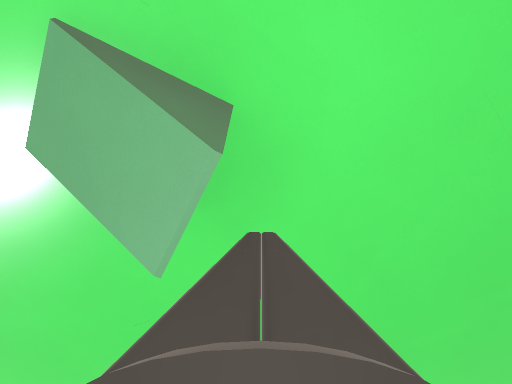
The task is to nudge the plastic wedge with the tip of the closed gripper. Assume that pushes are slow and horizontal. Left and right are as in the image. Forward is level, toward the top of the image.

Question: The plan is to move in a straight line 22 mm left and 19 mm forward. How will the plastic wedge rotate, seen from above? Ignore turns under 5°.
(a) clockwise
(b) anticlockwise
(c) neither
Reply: b
